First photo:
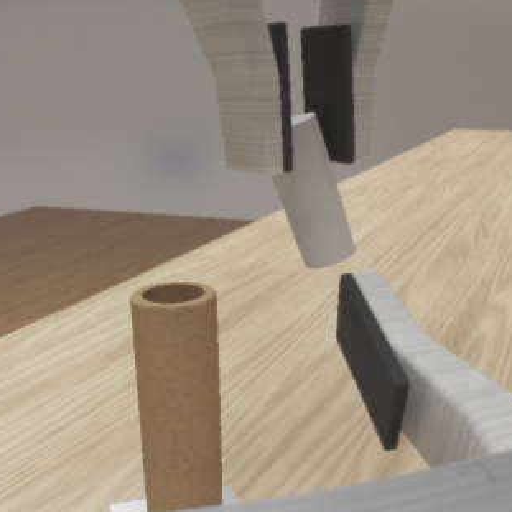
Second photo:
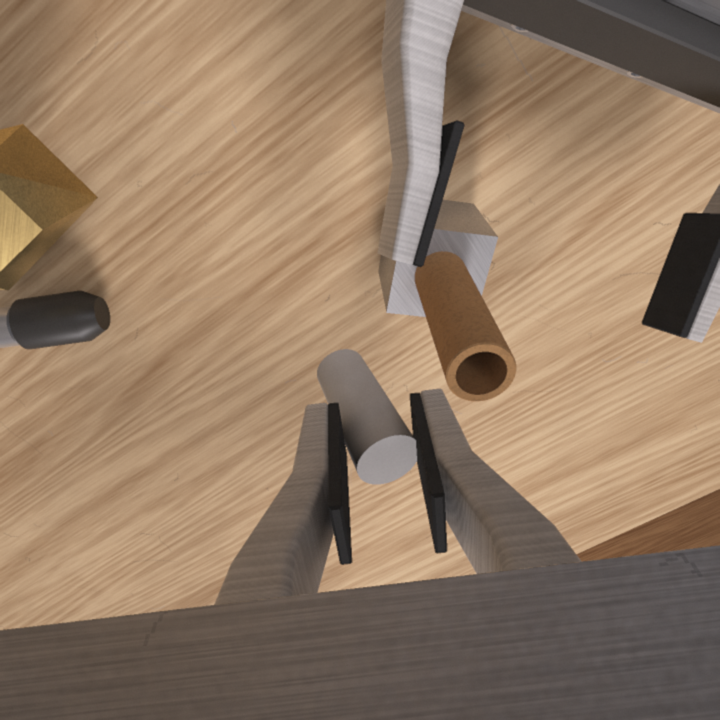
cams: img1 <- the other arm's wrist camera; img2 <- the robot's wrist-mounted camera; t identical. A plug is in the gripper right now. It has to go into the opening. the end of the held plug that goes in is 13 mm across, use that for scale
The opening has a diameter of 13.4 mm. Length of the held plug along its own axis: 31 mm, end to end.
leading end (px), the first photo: (329,256)
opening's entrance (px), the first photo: (173,293)
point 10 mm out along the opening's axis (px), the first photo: (170,247)
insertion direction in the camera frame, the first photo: [0.07, 0.97, 0.24]
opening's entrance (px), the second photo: (481,373)
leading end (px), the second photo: (340,369)
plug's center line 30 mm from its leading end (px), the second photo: (386,455)
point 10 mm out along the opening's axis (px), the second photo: (491,396)
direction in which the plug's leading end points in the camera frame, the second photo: [-0.34, -0.58, 0.74]
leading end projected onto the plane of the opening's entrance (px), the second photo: (340,361)
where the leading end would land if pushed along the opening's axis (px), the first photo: (329,272)
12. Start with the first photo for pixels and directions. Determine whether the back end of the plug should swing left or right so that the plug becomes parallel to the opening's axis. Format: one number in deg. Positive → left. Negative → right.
-17
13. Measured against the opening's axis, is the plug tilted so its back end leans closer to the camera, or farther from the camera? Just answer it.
closer
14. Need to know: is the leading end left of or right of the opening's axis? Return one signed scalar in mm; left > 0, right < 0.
-34
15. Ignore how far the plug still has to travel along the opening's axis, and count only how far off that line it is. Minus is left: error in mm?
34 mm
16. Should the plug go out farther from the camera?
No
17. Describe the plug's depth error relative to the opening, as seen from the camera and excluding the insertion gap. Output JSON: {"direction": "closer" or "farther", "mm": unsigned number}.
{"direction": "farther", "mm": 13}
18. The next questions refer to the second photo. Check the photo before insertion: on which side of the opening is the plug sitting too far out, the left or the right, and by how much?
The left, 34 mm
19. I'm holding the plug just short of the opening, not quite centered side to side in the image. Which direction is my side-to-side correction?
Rightward.
